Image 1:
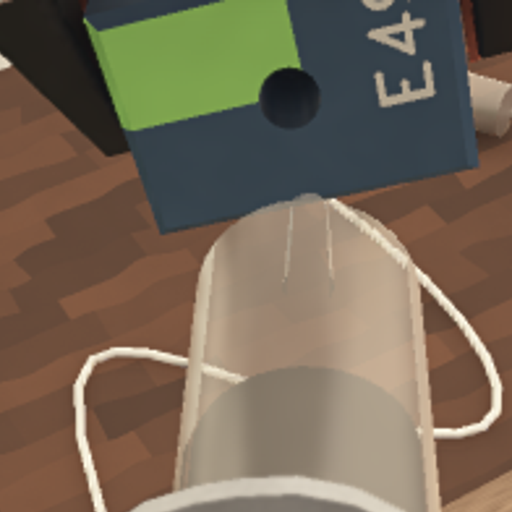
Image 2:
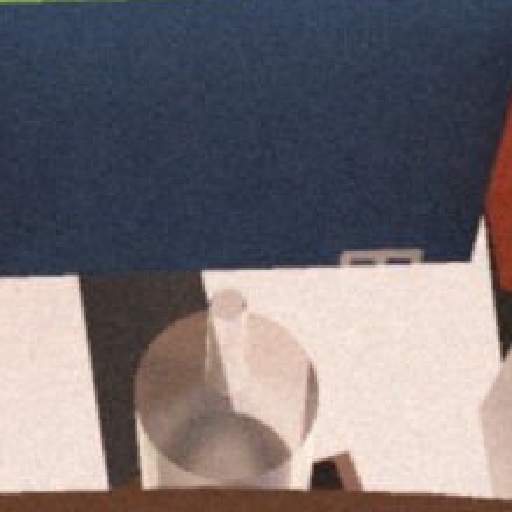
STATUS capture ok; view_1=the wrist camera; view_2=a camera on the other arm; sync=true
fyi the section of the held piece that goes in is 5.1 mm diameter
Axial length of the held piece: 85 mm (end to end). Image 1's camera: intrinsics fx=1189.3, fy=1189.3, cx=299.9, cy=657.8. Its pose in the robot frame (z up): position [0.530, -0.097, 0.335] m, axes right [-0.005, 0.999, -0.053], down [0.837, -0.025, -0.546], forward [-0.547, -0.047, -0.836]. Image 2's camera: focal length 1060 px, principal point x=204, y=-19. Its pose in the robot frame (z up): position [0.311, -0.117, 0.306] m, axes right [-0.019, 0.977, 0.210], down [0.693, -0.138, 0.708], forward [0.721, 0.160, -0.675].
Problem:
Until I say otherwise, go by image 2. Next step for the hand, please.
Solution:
Move the held piece 2 mm left and 1 mm to the near side. Then guide it straight in.
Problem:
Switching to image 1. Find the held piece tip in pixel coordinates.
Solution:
x=309, y=210
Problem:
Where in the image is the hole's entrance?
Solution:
x=289, y=98
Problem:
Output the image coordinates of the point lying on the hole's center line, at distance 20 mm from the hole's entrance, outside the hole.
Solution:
x=286, y=182
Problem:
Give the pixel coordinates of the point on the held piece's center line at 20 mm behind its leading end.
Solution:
x=308, y=318
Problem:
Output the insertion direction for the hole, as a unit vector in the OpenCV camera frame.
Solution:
[0.01, -0.77, 0.64]
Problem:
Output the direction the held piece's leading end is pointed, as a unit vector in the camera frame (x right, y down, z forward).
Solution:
[0.01, -0.77, 0.64]
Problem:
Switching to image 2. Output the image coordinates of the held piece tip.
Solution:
x=228, y=304
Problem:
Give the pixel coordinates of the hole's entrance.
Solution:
x=204, y=153
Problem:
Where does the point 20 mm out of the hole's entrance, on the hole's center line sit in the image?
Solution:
x=205, y=280
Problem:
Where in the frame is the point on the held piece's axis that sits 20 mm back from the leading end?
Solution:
x=226, y=399
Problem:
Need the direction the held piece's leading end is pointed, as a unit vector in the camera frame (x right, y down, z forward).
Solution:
[-0.01, -0.77, -0.64]
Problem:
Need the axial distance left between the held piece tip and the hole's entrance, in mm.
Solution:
26
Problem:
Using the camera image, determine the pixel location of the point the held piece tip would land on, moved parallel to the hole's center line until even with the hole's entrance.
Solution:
x=230, y=146
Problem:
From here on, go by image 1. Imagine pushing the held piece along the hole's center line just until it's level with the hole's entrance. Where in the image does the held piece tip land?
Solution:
x=310, y=100
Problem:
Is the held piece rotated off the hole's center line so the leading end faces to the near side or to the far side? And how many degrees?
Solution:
0 degrees
